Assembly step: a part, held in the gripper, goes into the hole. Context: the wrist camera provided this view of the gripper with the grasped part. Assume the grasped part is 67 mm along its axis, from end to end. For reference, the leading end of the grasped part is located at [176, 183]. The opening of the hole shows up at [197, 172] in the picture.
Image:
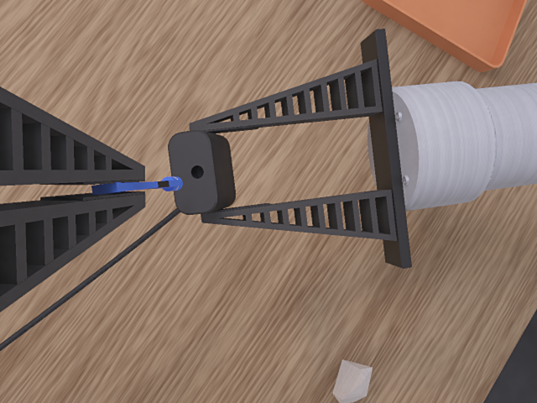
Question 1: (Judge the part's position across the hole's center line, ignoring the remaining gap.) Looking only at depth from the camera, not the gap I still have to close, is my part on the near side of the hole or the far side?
It's on the far side.
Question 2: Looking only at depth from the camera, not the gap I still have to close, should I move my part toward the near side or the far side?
Toward the near side.
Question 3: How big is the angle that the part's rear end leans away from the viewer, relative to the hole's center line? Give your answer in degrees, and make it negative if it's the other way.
-3.7
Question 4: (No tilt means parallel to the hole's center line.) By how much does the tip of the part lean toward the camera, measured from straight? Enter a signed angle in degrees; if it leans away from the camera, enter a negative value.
-3.7°
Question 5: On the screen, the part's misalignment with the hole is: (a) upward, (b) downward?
(b) downward
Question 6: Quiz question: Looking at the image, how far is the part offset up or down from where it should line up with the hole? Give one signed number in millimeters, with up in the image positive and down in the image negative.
-4.8 mm
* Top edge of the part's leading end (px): [175, 176]
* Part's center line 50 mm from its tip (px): [128, 187]
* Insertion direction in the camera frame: [0.20, -0.06, 0.98]
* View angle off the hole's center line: 19.9°
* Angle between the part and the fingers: 3.8°
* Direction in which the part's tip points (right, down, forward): [0.14, -0.06, 0.99]
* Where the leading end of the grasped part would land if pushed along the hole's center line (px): [195, 182]
